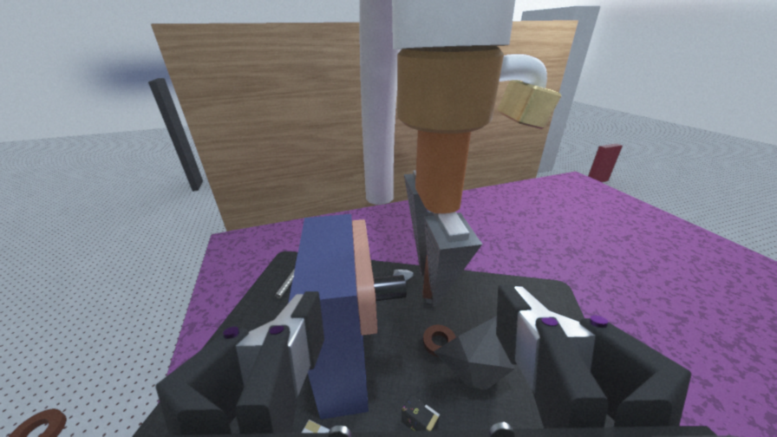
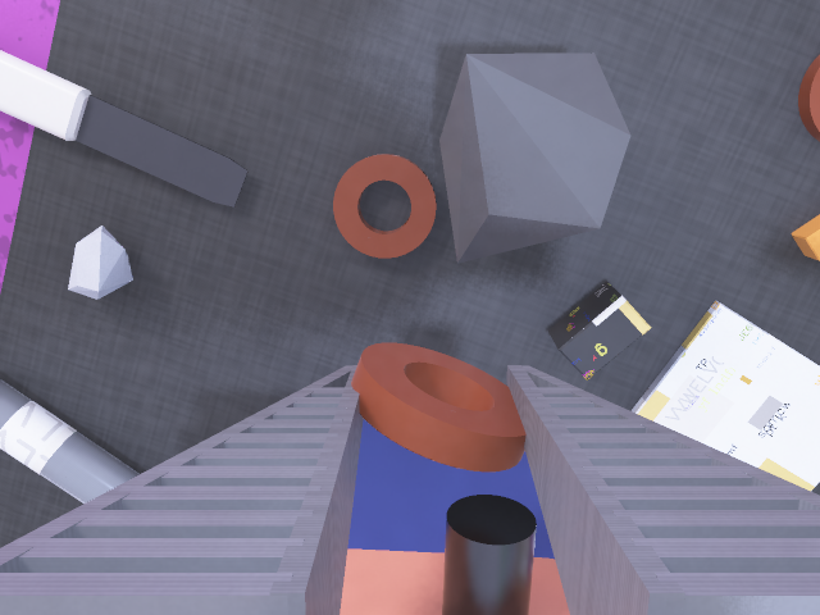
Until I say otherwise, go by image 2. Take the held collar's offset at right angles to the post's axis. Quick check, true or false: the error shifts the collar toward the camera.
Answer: False
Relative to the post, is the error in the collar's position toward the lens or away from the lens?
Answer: Away from the lens
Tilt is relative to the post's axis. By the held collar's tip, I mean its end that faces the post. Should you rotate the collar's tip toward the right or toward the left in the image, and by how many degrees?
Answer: Toward the right, 19°
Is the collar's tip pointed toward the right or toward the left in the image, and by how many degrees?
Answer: Toward the left, 19°
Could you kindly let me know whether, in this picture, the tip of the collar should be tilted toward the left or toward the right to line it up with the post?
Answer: The tip should be tilted toward the right.
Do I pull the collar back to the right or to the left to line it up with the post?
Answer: right
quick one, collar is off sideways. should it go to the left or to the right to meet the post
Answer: to the right
